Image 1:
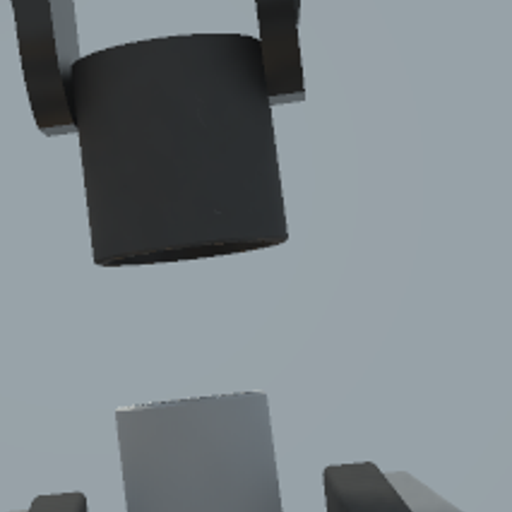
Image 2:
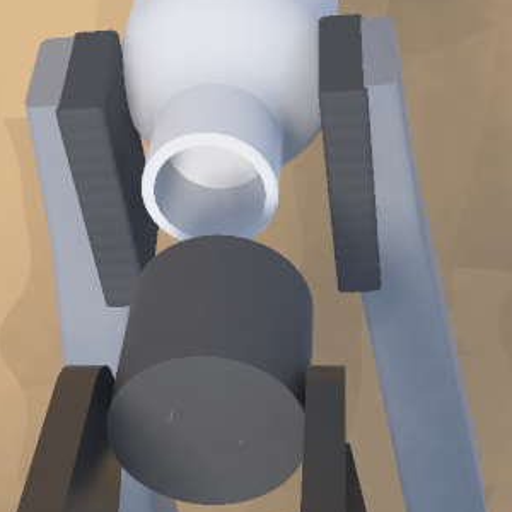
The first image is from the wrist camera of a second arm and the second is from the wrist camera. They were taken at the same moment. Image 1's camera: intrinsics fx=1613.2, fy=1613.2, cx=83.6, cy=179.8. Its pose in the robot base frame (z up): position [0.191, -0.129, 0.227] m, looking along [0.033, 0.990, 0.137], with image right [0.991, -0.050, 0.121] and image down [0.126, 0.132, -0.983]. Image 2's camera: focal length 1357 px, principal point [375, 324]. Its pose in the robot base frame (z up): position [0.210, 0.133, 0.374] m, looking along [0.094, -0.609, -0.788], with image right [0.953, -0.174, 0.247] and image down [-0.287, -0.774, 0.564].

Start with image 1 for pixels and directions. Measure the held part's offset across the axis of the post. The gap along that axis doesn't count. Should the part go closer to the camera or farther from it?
Farther
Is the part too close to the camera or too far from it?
Too close
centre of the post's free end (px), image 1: [190, 399]
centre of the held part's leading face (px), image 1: [191, 253]
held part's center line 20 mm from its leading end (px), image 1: [167, 70]
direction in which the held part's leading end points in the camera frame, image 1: [0.12, 0.99, -0.12]
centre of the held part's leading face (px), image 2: [223, 307]
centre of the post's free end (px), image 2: [209, 193]
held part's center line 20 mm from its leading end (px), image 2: [209, 424]
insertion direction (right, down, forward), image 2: [-0.01, -0.62, 0.79]
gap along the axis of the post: 0.0154 m
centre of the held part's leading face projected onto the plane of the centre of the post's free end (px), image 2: [232, 233]
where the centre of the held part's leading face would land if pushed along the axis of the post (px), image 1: [209, 398]
